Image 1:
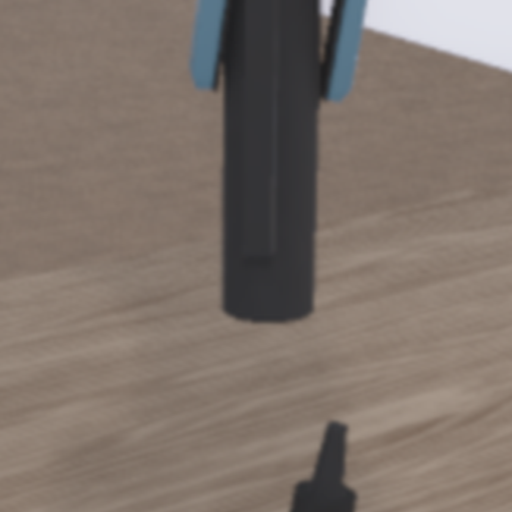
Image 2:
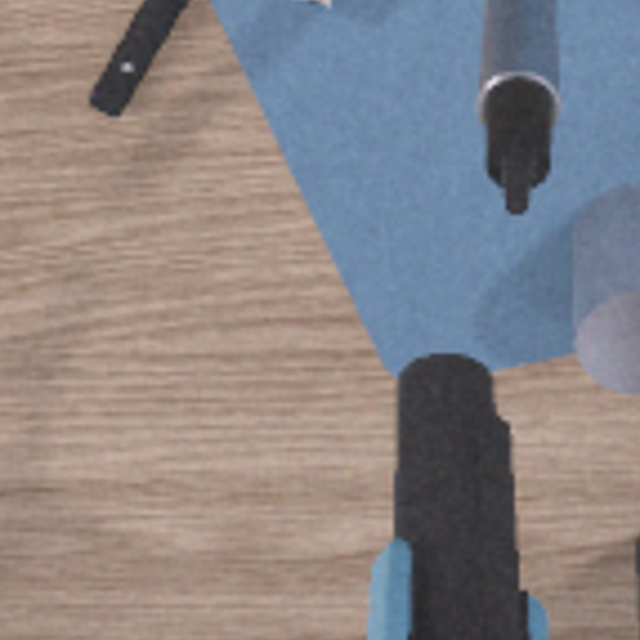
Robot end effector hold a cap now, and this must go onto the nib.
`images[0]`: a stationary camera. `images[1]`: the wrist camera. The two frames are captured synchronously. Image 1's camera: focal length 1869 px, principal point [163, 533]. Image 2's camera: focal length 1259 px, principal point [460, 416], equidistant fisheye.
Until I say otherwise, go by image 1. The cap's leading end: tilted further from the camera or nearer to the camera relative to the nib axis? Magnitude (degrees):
nearer, 1.9°

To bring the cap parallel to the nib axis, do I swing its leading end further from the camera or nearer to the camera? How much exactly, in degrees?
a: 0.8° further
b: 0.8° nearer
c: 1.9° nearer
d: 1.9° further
d

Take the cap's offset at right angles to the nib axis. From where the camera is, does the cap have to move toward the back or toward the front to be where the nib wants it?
front

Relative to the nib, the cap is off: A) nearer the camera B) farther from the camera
B

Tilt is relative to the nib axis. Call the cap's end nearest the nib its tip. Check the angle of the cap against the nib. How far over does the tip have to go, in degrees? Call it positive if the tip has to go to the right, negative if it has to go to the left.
-7.5°

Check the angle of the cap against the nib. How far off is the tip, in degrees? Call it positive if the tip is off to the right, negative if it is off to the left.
+7.5°

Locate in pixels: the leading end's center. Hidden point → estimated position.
[268, 310]

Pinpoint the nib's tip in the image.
[337, 425]

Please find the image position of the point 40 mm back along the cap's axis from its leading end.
[272, 30]

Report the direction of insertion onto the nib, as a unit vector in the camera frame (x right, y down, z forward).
[-0.12, 0.89, 0.44]

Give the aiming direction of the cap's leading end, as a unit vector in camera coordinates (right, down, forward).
[0.01, 0.92, 0.40]

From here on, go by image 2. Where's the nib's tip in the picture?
[517, 205]

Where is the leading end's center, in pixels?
[445, 384]

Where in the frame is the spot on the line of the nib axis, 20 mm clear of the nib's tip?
[515, 302]

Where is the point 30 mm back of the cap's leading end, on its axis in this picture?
[448, 567]

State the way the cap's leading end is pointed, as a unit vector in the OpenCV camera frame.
[-0.02, -0.77, 0.64]

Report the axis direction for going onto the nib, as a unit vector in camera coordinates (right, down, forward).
[0.05, -0.69, 0.72]

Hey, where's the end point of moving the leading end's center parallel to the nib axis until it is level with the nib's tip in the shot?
[447, 355]

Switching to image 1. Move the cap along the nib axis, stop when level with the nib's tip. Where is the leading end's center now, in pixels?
[262, 349]
